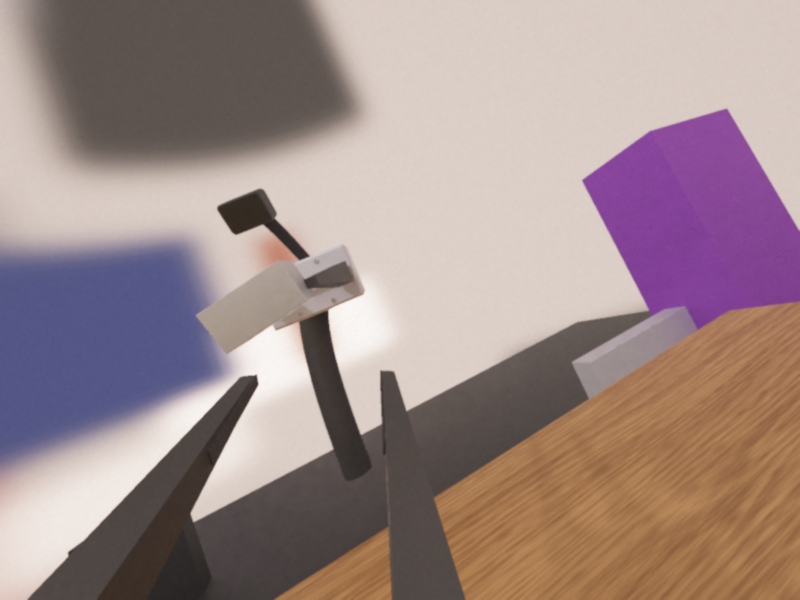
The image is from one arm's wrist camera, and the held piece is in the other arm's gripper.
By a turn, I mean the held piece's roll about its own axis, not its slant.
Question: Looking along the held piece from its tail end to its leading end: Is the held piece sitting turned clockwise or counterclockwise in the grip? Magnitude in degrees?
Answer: clockwise, 12 degrees

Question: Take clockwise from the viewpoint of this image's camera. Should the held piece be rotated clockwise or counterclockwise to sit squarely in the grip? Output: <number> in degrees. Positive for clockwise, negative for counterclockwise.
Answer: 12

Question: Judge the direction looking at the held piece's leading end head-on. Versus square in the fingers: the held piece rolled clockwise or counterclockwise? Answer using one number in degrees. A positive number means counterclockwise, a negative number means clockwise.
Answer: 12
